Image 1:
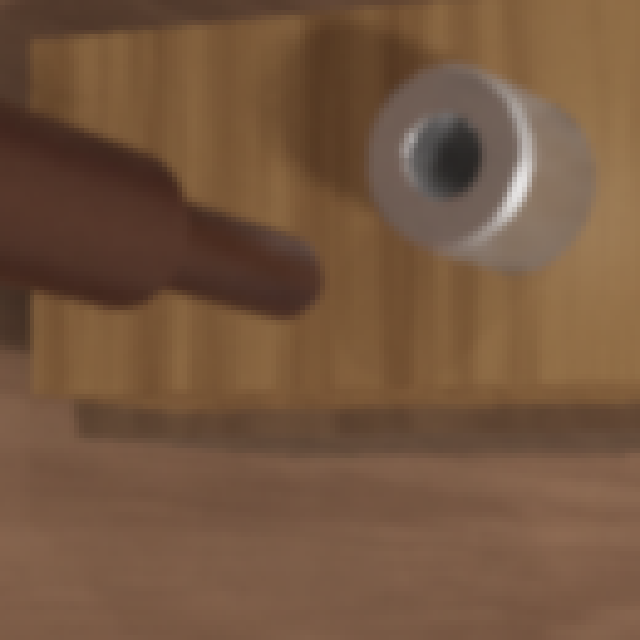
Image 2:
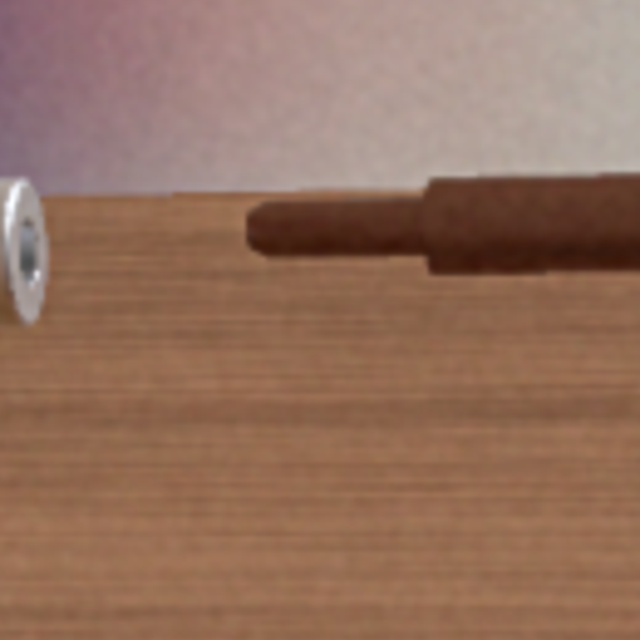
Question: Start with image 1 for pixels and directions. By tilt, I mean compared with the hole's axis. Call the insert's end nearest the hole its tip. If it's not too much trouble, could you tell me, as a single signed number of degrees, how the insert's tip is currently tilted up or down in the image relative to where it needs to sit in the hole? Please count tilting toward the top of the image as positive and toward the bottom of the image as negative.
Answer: -2°
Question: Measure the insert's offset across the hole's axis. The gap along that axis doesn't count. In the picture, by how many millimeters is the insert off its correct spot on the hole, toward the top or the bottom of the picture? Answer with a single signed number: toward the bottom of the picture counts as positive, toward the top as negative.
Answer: +10 mm
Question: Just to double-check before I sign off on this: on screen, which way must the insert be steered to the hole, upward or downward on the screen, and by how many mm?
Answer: Upward, 10 mm
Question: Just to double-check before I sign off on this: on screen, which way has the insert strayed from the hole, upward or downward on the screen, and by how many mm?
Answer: Downward, 10 mm
